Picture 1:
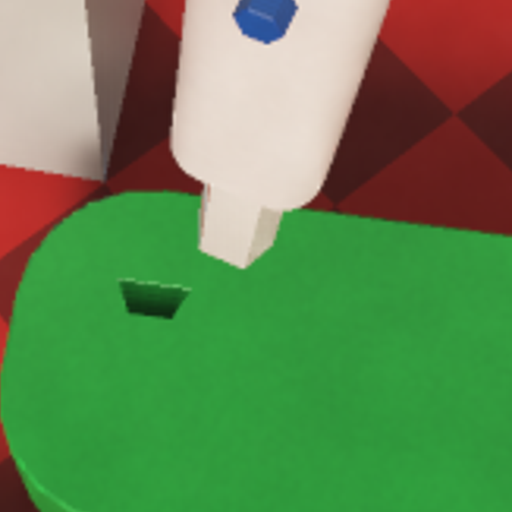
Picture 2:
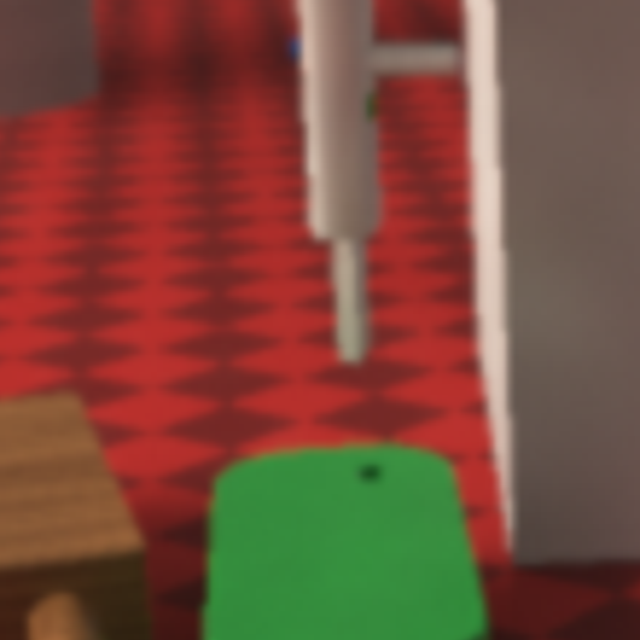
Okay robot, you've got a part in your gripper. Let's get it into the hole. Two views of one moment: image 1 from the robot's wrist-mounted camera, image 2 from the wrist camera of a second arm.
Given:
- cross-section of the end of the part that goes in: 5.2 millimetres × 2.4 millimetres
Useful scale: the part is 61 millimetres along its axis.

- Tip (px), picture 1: (228, 245)
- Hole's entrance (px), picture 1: (152, 299)
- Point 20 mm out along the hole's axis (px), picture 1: (147, 186)
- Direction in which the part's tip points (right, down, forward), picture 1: [-0.06, 0.38, 0.92]
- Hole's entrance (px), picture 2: (370, 472)
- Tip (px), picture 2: (353, 354)
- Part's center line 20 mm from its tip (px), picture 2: (344, 177)
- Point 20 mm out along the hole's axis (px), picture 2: (361, 301)
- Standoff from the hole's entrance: 15.5 mm
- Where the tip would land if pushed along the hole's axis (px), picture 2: (361, 489)
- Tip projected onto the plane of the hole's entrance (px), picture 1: (221, 325)
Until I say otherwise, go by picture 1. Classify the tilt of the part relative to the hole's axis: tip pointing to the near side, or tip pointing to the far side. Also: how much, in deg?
Far side, 0.2°
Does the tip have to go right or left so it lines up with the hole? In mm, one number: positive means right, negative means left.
-5.3
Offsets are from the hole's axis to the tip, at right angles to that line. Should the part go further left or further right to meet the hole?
left
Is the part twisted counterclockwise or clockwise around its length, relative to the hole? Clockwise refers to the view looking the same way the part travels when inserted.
Clockwise
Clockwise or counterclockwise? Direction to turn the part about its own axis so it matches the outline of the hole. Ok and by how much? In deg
Counterclockwise, 15.7°
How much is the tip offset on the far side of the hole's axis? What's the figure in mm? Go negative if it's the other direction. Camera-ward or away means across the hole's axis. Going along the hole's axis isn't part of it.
-1.9
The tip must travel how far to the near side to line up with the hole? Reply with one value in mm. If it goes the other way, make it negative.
-1.9
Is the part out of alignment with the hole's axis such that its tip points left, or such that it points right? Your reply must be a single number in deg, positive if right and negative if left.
-3.1
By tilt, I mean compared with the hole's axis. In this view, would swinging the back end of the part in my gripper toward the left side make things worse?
No
